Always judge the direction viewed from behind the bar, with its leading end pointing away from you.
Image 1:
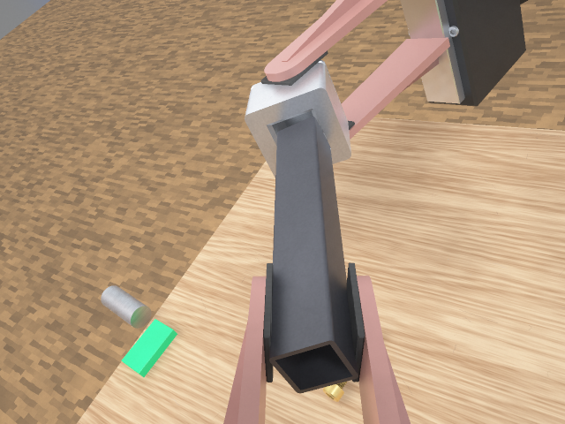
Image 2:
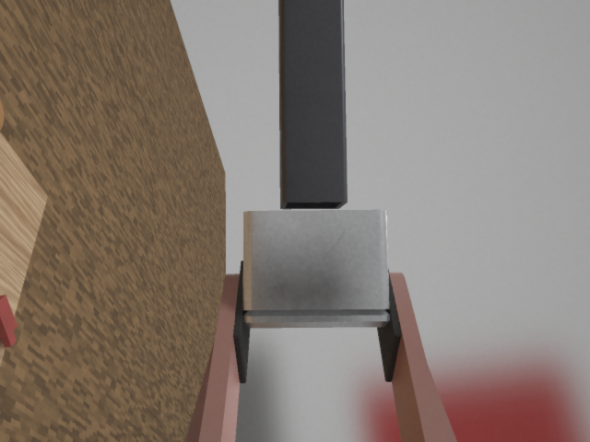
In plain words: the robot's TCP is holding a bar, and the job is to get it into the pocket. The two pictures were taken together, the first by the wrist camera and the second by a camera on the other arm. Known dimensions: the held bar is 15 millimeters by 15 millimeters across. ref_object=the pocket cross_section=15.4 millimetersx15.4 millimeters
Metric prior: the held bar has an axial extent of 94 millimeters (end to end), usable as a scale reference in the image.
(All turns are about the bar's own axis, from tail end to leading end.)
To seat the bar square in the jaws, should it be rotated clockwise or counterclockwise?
Clockwise

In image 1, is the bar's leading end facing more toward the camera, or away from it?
Away

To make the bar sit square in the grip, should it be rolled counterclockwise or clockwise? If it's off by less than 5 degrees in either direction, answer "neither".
Clockwise
